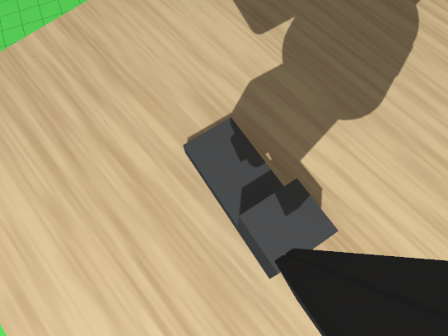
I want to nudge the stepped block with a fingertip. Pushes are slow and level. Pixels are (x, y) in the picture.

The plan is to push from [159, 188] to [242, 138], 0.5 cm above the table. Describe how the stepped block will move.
It slides, and turns clockwise by about 40° (seen from above).
